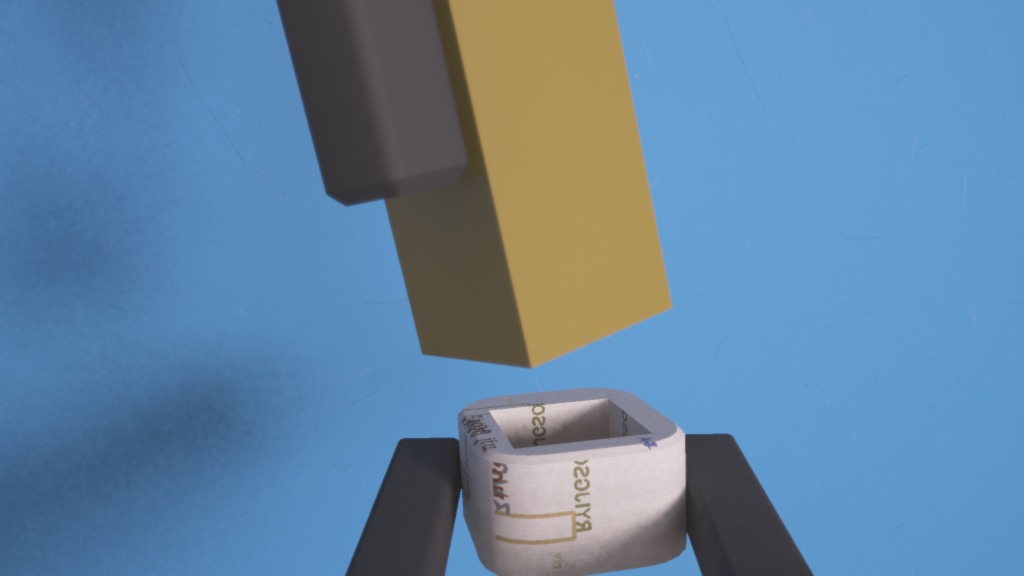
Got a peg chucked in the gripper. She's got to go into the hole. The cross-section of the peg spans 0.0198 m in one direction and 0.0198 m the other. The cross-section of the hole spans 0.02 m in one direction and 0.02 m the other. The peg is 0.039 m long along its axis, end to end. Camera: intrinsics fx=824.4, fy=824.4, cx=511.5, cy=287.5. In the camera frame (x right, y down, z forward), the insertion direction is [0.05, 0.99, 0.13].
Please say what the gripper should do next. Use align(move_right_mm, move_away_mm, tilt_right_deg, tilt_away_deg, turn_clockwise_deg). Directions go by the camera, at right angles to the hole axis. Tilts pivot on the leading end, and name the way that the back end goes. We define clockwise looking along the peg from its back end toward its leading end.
align(2.2, 32.5, 10, 3, 26)
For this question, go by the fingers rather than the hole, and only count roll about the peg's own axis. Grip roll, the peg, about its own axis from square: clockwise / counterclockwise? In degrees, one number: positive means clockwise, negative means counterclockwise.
+17
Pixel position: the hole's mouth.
(565, 421)
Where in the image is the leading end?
(544, 331)
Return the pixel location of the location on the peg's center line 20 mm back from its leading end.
(504, 149)
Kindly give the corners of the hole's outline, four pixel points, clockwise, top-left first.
(488, 410), (608, 398), (652, 433), (514, 449)
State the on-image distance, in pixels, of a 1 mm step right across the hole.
6.6
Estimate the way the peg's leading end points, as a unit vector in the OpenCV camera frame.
[0.22, 0.96, 0.16]
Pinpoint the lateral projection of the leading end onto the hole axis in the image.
(560, 290)
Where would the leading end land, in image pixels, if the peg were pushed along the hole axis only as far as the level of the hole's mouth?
(551, 506)
